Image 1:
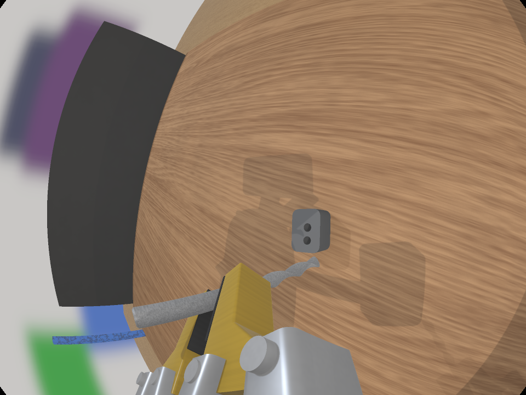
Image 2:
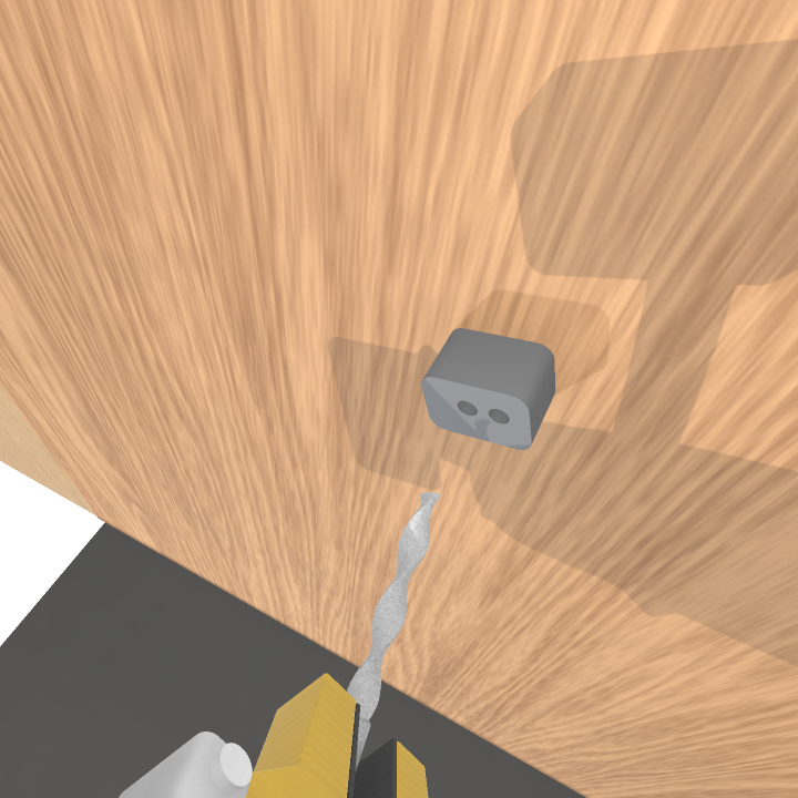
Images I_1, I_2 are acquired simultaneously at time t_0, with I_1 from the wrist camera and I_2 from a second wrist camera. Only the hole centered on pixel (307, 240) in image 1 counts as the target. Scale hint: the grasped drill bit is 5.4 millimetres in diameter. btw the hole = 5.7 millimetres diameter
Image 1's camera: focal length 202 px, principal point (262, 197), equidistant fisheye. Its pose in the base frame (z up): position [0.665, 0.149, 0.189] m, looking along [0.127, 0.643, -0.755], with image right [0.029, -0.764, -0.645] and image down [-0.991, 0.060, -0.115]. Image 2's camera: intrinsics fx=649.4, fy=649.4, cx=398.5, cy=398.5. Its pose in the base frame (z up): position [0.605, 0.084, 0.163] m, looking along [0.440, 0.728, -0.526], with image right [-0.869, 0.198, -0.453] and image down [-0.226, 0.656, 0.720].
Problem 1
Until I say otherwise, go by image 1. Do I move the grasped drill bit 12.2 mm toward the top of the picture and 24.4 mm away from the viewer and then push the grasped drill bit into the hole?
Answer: Not yet. Swing the grasped drill bit's tail end 4 degrees toward the top of the picture and 9 degrees toward the viewer, pivoting on its leading end. Then make that move, and guide it straight in.
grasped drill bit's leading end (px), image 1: (316, 261)
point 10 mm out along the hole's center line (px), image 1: (299, 241)
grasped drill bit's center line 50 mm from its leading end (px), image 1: (211, 300)
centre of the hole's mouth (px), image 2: (498, 416)
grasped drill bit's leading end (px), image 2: (430, 495)
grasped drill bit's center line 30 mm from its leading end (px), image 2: (376, 656)
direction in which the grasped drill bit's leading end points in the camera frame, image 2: [0.32, -0.82, 0.47]
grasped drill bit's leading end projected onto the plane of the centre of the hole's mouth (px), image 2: (510, 345)
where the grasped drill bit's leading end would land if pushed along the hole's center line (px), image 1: (344, 250)
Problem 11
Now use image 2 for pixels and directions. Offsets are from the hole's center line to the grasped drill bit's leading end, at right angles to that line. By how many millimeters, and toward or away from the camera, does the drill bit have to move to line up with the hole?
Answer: 26.8 mm away from the camera.
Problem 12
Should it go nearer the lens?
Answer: No
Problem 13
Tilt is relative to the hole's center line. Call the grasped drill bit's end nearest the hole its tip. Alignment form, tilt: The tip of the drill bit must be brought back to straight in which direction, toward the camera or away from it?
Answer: The tip must be brought back 5° away from the camera.
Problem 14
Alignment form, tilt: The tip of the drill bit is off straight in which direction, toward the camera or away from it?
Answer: The tip is off straight by 5° toward the camera.
